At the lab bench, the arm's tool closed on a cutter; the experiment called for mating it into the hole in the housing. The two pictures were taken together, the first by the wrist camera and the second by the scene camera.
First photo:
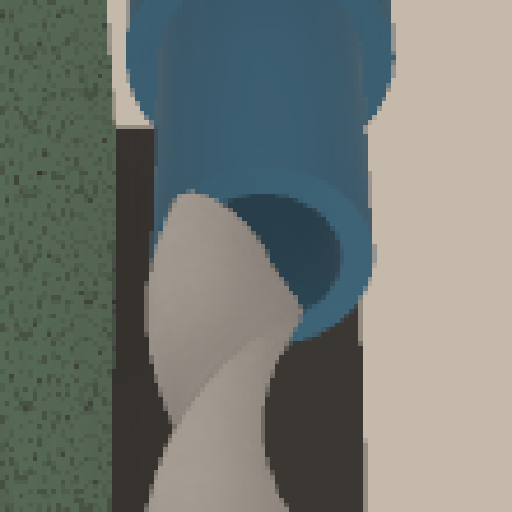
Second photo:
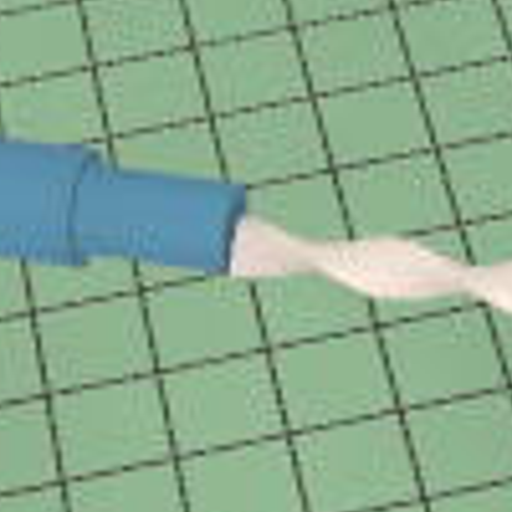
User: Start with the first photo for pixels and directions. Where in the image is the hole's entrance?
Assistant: [262, 258]
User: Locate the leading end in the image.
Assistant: [223, 245]
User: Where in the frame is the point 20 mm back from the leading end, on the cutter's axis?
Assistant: [227, 467]
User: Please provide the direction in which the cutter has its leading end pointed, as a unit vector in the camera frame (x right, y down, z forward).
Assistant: [-0.01, -0.57, 0.82]
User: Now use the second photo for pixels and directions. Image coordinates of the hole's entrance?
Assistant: [236, 228]
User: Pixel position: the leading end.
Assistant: [237, 245]
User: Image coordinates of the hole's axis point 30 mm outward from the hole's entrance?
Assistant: [454, 257]
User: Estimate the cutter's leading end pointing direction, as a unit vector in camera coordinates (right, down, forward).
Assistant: [-0.96, -0.12, 0.24]
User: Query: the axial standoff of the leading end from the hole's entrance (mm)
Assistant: 0.2 mm
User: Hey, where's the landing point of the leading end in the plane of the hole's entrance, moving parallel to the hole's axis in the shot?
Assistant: [235, 245]
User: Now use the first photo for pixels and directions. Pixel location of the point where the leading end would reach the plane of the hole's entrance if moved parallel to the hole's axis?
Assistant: [223, 243]
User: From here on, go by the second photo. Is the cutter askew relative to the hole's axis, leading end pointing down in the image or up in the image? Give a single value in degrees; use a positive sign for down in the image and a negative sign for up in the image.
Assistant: -1
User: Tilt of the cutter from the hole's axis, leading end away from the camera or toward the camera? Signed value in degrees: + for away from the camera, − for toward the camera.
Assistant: 2
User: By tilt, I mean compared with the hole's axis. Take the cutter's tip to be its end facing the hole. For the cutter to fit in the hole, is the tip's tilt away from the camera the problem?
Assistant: Yes
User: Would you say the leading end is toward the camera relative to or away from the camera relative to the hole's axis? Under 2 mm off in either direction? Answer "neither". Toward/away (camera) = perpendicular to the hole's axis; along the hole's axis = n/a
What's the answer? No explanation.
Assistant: neither
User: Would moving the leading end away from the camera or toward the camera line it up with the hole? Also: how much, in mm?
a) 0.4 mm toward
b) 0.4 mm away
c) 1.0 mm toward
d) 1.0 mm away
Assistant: c
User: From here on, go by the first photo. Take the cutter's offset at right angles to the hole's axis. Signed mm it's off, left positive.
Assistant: 2.2 mm
